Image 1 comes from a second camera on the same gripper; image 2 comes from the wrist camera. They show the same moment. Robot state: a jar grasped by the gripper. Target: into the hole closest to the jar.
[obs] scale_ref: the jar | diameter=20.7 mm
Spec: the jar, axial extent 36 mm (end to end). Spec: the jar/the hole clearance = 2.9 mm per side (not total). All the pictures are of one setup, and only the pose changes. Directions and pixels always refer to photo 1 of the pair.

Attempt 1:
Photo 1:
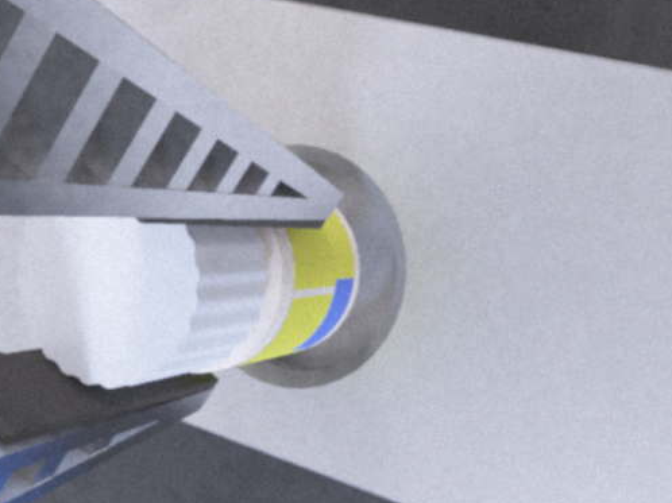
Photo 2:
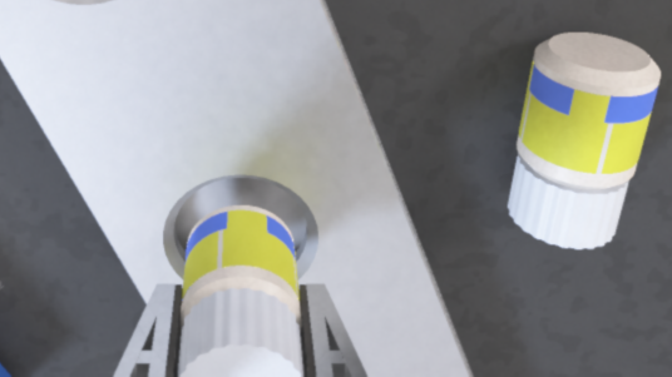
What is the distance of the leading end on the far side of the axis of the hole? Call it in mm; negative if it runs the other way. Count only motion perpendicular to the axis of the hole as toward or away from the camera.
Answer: 0.0

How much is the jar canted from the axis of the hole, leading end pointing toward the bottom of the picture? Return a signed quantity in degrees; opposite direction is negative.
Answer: 0

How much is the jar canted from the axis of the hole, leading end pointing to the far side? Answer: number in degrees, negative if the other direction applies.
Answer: 0

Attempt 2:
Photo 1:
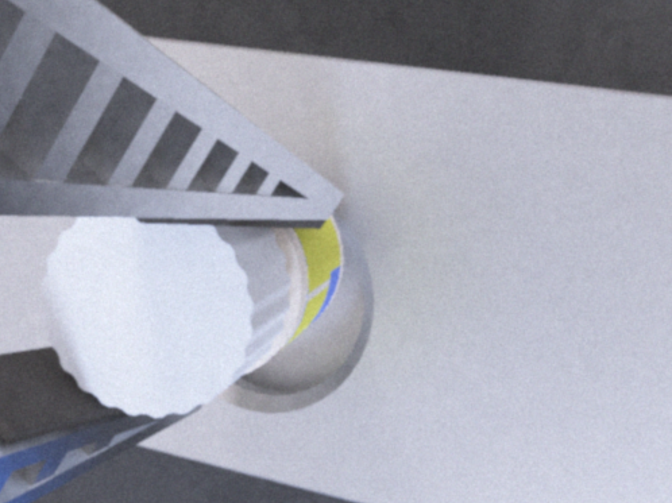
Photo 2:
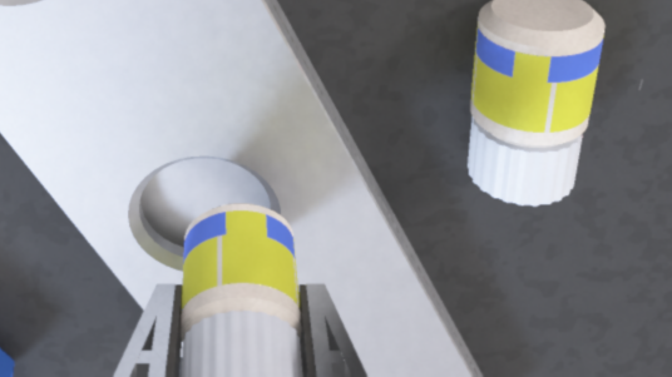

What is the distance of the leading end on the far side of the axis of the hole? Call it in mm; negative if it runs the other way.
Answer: -4.0

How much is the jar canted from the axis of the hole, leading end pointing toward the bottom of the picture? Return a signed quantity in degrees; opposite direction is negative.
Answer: -6

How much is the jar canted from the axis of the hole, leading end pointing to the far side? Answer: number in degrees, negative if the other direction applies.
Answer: +7

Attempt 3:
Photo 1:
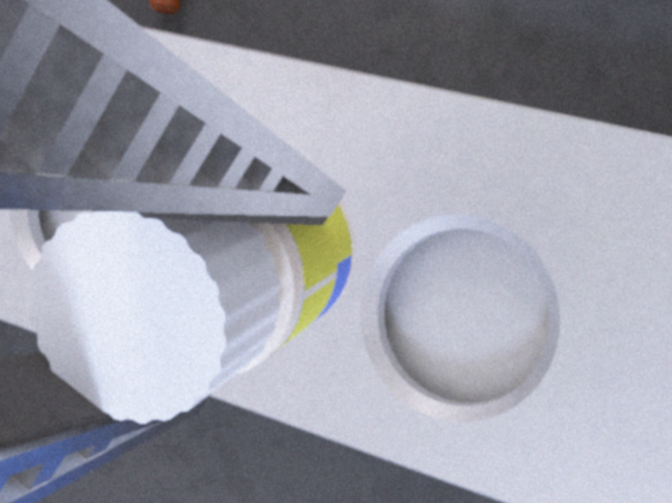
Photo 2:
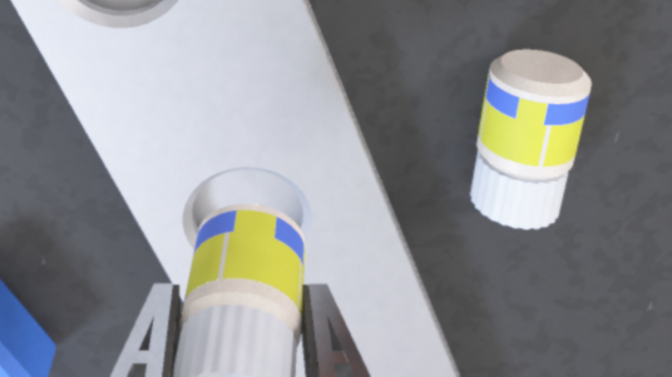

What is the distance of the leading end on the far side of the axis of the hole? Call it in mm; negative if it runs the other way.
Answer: +12.5

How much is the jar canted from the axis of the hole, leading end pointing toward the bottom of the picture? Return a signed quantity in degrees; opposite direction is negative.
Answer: -11

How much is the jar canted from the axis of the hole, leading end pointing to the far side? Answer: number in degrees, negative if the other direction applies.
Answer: +3

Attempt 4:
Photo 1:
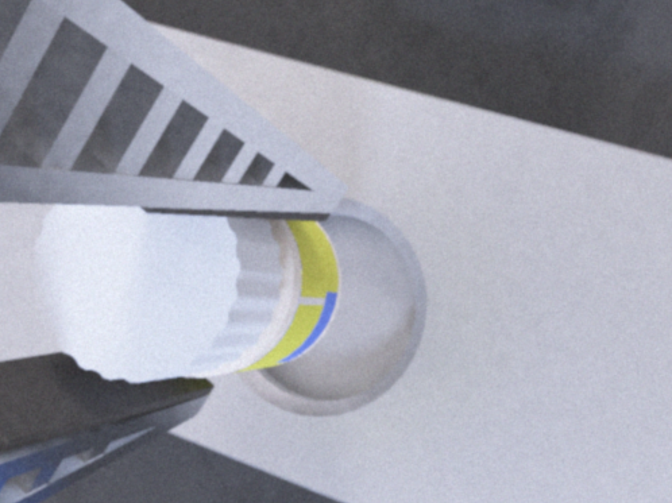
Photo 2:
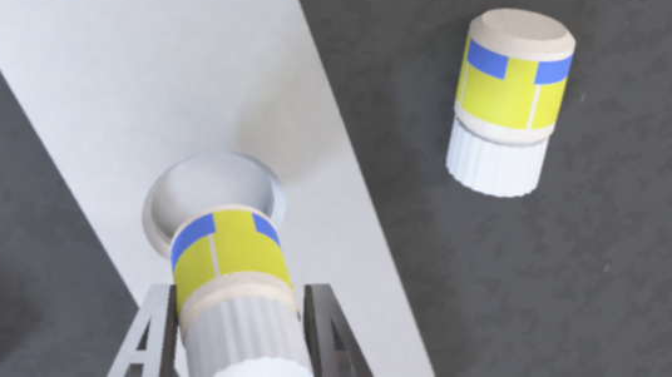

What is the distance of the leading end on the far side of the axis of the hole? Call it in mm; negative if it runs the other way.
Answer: +3.0

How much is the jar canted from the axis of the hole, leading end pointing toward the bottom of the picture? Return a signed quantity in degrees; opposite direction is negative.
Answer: -2

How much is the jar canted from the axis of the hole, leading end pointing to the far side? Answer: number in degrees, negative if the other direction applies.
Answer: +4

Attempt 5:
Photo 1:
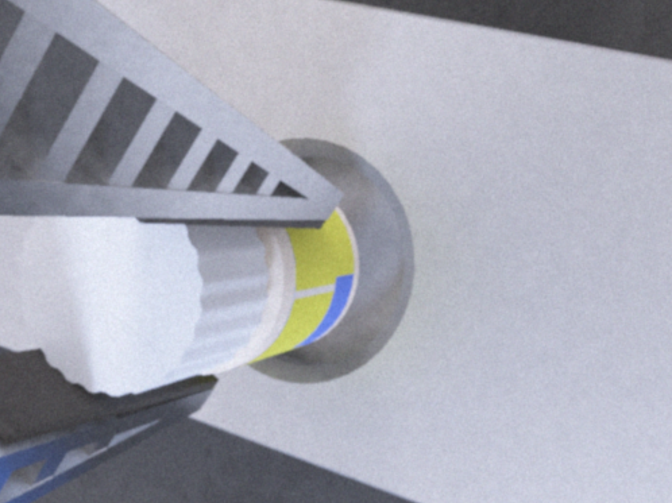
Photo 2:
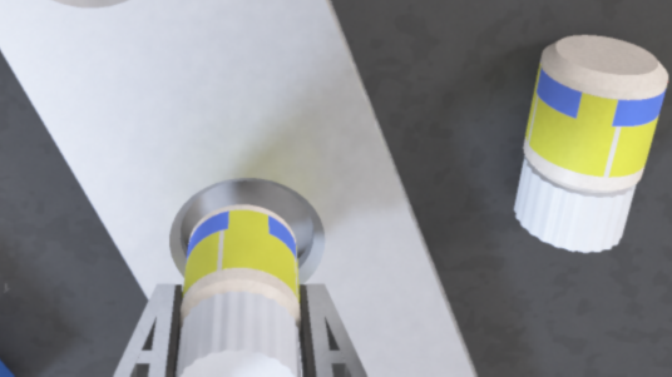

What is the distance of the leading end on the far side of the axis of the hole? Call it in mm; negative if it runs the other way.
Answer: +1.3

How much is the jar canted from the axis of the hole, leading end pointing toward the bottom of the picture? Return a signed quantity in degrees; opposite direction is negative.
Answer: -2

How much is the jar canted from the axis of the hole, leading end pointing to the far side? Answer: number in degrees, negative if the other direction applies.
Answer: +1

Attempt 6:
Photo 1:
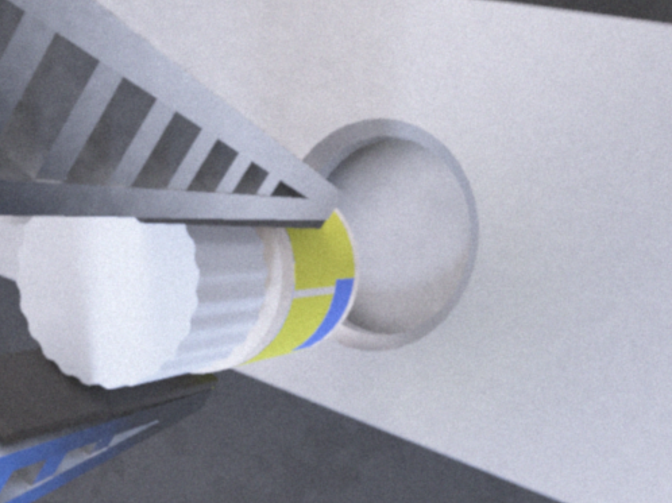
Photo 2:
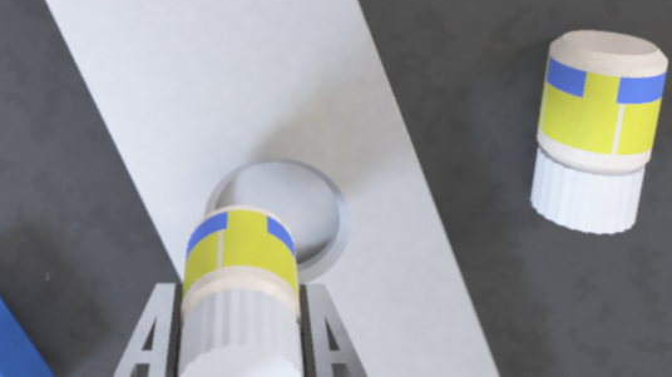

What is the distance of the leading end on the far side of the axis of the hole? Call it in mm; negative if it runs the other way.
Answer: +5.4

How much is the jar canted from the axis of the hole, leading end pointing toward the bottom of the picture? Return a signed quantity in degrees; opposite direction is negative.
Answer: -2

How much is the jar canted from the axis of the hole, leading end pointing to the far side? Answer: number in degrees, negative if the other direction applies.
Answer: +8
